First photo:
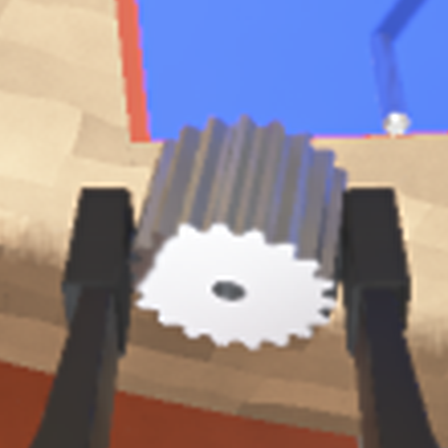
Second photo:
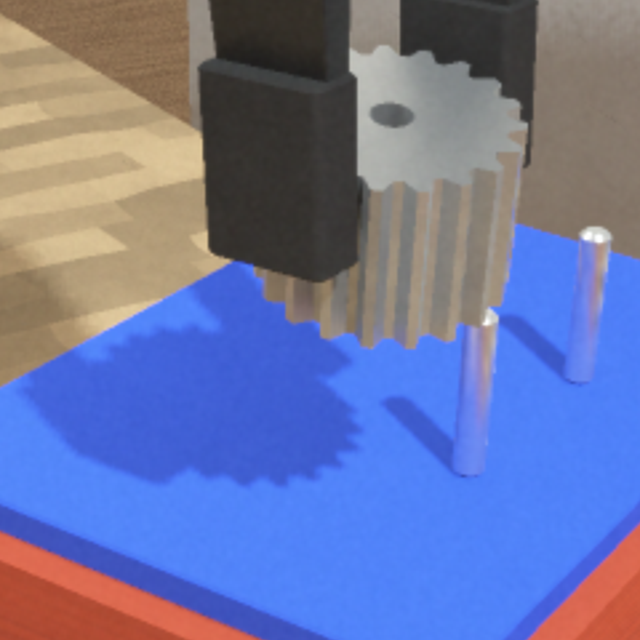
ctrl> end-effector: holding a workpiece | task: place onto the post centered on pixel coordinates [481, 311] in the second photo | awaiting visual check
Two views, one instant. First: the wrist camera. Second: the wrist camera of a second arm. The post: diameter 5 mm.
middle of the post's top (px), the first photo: x=396, y=127
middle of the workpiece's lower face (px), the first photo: x=252, y=182
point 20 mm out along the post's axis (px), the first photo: x=410, y=206
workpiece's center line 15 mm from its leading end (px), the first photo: x=236, y=254
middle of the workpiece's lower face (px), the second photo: x=381, y=270
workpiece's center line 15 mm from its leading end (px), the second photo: x=388, y=167
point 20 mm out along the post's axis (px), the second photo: x=493, y=175
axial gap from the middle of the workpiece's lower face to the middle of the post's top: 14.6 mm
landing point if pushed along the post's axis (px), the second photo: x=376, y=374
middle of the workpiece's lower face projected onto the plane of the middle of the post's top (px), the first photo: x=251, y=125
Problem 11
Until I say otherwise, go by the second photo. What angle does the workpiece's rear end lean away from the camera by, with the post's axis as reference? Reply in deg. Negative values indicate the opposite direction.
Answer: -11
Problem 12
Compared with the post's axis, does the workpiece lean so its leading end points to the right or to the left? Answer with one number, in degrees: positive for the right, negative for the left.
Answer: -1
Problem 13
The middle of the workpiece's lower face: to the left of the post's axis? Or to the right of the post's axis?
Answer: left
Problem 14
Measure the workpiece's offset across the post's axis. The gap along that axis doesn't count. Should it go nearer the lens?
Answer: No
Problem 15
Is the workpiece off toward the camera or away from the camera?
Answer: toward the camera
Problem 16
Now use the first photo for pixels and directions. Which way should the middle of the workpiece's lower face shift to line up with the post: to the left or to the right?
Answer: right
